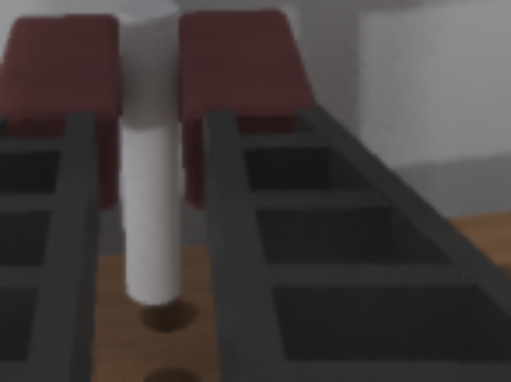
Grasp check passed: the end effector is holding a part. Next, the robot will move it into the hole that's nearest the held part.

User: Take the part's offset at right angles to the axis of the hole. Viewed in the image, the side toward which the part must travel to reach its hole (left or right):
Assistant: Right
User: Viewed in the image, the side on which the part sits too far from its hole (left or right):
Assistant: Left
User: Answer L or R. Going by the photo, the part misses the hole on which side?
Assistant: L
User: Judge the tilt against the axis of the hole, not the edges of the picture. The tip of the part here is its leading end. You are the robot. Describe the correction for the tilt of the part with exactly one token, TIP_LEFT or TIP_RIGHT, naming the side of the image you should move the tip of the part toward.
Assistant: TIP_RIGHT
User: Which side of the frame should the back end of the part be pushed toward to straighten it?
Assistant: Left
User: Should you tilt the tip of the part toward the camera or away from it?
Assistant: away
